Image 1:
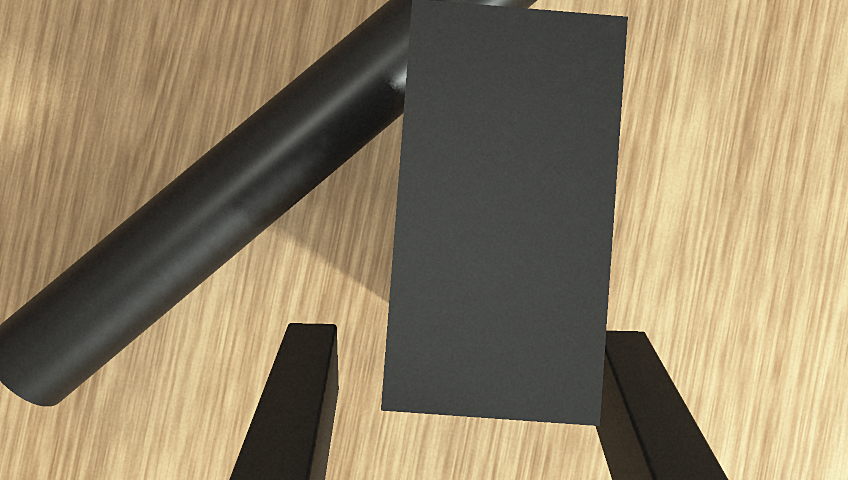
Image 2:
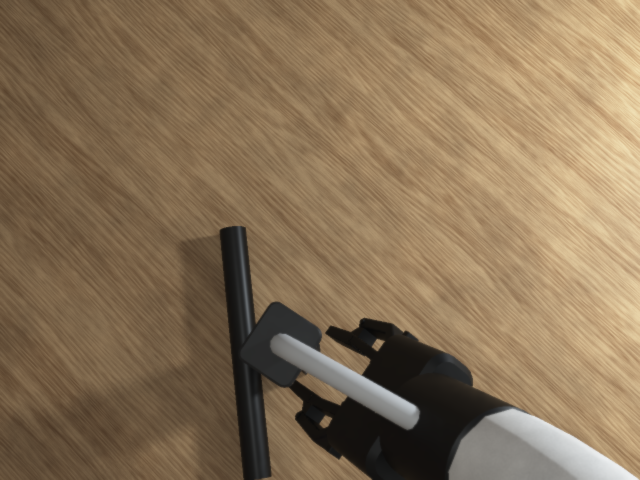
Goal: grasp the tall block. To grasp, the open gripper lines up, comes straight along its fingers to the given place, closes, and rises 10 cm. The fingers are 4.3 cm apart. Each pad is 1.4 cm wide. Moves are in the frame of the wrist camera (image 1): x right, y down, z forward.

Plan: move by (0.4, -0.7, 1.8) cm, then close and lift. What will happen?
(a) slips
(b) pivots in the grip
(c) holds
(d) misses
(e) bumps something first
c

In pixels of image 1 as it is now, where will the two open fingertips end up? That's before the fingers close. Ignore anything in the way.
(368, 304) and (587, 310)

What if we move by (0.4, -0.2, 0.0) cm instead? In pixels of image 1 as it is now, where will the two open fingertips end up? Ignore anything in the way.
(359, 346) and (613, 352)

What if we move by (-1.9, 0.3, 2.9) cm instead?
(264, 348) and (467, 353)

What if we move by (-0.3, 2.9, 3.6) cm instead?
(344, 463) and (538, 467)

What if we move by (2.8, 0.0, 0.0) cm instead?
(501, 358) and (753, 364)

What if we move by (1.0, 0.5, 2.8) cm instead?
(401, 357) and (605, 362)

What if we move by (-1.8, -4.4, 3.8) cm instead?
(278, 130) and (470, 136)

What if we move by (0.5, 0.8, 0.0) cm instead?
(365, 405) and (618, 410)
